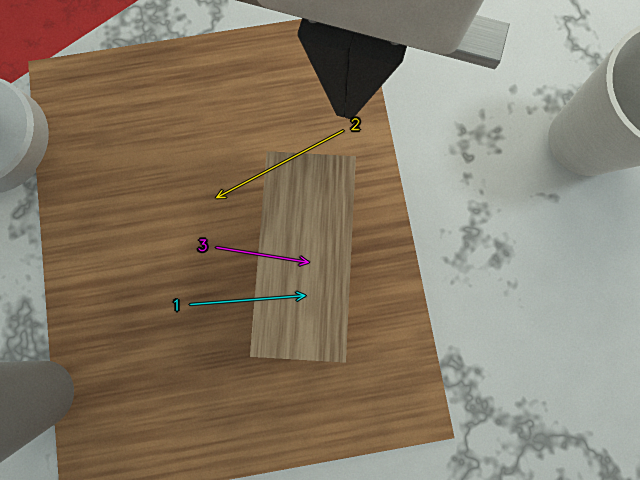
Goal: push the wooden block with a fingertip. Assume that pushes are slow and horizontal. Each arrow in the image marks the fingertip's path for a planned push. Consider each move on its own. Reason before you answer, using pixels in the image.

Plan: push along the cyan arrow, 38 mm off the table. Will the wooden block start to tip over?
Center of mass: (306, 258)
Path: (190, 304) to (304, 295)
The push is 38 mm up, and the edge of the base is 32 mm past the center of mass.
Tipping takes table friction over about 0.8, and most tables have less.
Answer: No.

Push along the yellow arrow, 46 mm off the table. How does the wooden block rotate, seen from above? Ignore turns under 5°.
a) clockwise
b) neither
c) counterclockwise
Center of mass: (306, 258)
Path: (343, 130) to (216, 197)
Looking along the push, its line passes 65 mm right of the center of mass.
Pushing on the right turns it counterclockwise.
Answer: c
